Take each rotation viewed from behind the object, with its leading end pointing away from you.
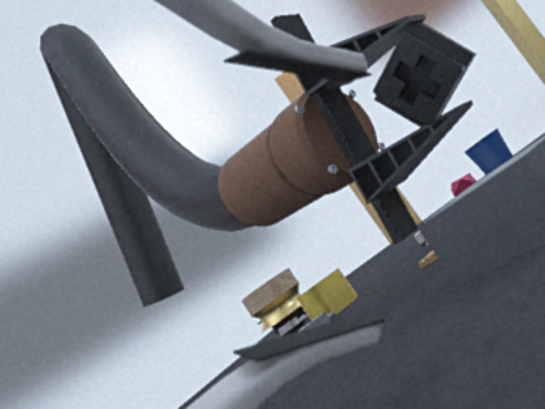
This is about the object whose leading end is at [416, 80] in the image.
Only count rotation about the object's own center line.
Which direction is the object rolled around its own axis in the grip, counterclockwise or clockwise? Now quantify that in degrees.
29.9° clockwise

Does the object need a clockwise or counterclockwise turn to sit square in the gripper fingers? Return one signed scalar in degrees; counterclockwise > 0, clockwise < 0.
29.9
